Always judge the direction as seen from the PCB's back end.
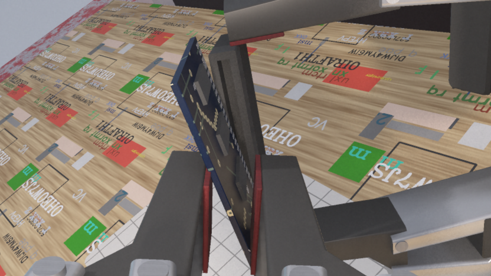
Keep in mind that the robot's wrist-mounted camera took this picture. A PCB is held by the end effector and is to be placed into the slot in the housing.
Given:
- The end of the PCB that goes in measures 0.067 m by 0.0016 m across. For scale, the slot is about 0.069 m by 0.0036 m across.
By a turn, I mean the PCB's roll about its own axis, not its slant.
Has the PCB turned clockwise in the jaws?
no
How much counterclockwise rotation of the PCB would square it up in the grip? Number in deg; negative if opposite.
-22
